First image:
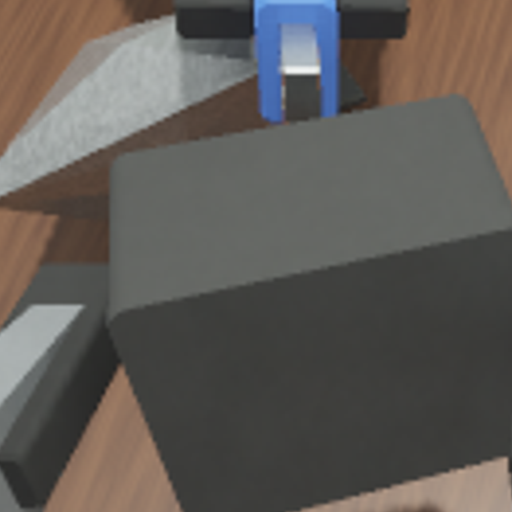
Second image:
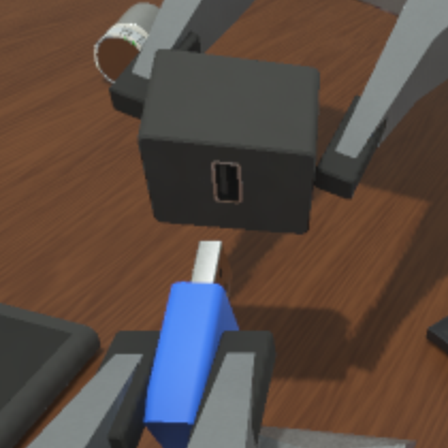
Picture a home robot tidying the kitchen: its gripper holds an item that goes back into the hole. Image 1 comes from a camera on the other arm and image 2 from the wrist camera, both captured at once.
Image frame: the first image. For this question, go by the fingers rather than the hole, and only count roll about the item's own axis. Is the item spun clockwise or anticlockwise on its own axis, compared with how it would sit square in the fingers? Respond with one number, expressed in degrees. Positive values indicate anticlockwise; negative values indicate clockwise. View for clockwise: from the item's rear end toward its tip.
-1
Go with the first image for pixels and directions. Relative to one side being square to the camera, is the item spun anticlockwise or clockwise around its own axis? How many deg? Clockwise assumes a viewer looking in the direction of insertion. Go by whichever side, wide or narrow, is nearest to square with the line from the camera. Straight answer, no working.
3 degrees anticlockwise
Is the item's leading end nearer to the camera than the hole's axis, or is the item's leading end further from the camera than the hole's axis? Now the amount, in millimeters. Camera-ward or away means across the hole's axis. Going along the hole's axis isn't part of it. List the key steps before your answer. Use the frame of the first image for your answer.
The first image: tip at [303, 113], hole at [322, 212]
The second image: tip at [216, 257], hole at [227, 183]
Let g be the gap along the axis, d the offset away from the first image's camera, and s the offset to the right in the first image
s ≈ 0.2 mm
In the first image it looks 12.4 mm out along the axis: 0.57 g - 0.82 d = 12.4
In the second image it looks 15.5 mm out along the axis: 0.77 g + 0.63 d + 0.09 s = 15.5
Solving: g = 20.7 mm, d = -0.7 mm
Answer: 0.7 mm nearer
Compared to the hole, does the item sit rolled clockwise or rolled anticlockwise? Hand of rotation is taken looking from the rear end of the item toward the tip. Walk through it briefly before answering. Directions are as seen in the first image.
Across its tip, its midline runs from [283, 113] to [322, 113]
Matched to the hole, that would run from [284, 116] to [322, 110]
So it's rolled about 9° anticlockwise
Answer: Anticlockwise
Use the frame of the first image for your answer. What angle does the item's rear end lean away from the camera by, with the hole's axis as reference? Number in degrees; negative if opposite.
-1
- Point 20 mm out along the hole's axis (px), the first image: [303, 121]
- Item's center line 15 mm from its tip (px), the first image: [297, 52]
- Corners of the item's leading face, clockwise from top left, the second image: [199, 239], [221, 240], [233, 274], [212, 273]
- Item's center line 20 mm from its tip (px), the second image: [200, 341]
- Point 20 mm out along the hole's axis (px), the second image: [218, 257]
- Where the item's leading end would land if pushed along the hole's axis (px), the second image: [226, 180]
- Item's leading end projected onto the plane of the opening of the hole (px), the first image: [323, 206]
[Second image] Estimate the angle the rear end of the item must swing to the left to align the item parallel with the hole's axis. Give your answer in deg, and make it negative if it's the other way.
-3
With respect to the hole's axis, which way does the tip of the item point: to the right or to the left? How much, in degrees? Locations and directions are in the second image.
3 degrees right
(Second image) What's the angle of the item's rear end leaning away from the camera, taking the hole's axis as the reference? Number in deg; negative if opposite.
-1
